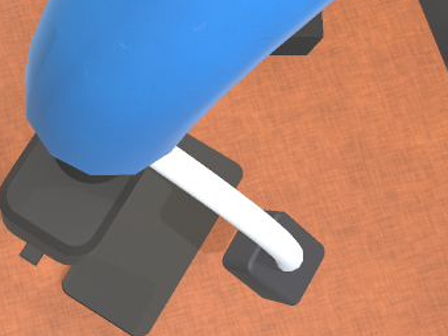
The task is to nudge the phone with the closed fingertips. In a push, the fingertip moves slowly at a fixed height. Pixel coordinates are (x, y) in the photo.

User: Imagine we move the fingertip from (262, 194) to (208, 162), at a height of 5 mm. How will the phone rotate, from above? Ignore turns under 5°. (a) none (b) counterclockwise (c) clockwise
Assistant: b

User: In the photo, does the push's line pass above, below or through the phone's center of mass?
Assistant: Above it

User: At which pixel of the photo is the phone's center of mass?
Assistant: (152, 228)

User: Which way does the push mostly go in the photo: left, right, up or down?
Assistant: left
